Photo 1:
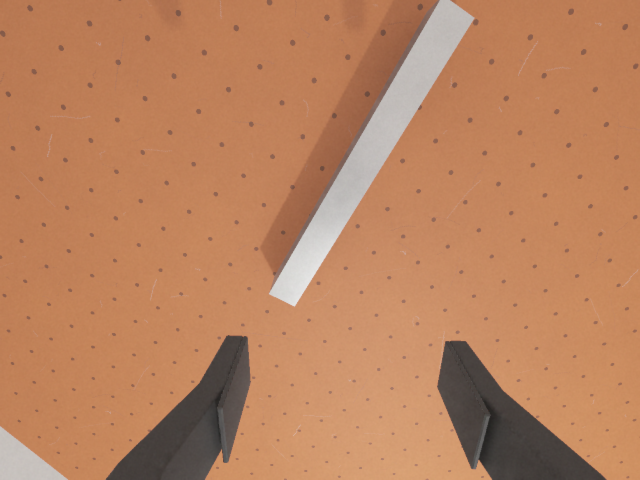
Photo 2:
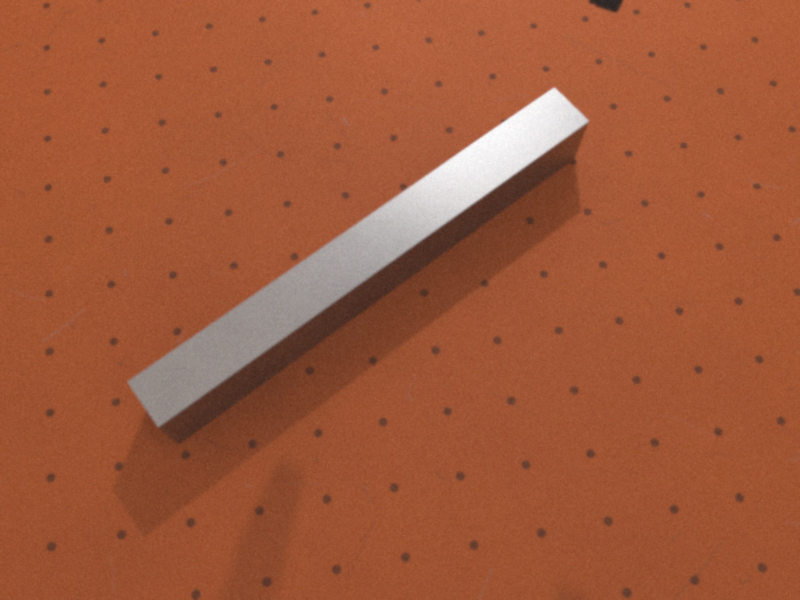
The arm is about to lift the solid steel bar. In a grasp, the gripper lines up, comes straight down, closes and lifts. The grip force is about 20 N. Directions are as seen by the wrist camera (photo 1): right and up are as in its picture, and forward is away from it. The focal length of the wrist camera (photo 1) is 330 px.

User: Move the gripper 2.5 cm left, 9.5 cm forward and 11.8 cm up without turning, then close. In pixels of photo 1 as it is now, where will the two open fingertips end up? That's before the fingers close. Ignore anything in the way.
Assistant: (243, 135) and (353, 137)

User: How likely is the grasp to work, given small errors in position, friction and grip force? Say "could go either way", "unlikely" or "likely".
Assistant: unlikely

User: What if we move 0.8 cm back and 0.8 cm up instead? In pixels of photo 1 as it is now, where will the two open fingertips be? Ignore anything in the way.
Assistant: (244, 345) and (448, 350)

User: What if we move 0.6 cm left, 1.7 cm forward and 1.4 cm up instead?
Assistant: (244, 315) and (413, 319)

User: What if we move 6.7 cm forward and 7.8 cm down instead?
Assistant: (273, 448) and (399, 451)
